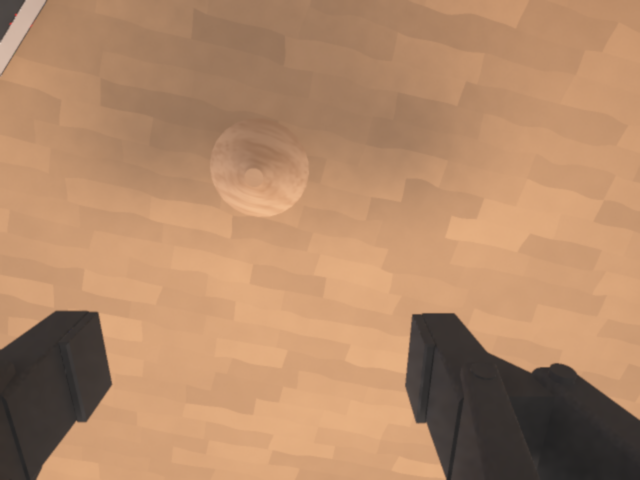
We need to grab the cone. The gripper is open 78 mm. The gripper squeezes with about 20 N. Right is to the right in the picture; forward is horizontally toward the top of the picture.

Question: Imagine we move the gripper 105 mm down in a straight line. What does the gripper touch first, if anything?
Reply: The table
